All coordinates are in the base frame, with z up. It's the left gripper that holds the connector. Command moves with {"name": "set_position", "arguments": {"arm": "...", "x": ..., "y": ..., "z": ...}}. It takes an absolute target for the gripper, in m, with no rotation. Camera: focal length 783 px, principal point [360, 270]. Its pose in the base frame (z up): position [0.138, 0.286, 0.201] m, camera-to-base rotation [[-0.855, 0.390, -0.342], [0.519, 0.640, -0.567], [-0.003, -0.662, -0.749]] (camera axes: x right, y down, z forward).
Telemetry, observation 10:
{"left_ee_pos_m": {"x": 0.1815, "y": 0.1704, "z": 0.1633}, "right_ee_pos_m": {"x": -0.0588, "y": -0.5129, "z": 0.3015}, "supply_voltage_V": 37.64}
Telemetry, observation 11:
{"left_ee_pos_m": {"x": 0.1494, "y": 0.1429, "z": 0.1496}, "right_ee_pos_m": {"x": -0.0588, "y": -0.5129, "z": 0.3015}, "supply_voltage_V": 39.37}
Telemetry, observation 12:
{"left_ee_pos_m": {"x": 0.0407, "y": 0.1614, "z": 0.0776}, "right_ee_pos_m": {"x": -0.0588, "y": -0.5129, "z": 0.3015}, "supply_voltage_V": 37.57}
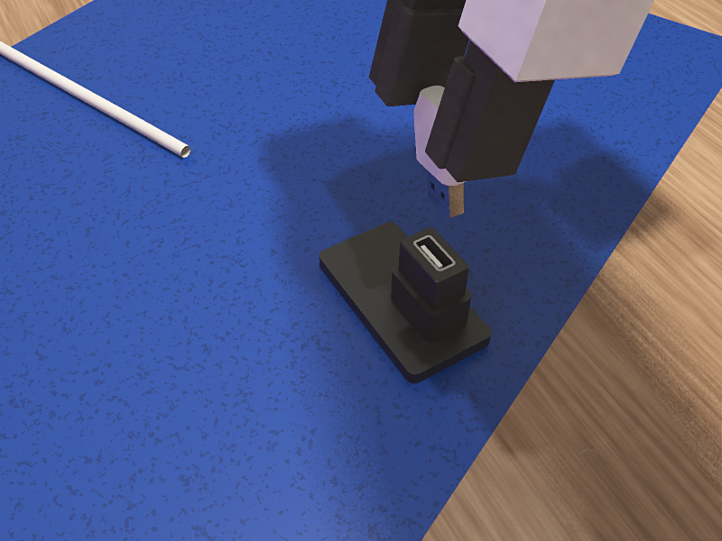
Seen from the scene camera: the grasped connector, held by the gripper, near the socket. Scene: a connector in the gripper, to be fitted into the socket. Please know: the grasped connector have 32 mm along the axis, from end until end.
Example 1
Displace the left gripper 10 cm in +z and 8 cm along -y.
{"name": "set_position", "arguments": {"arm": "left", "x": 0.0407, "y": 0.0814, "z": 0.1776}}
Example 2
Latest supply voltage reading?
37.57 V
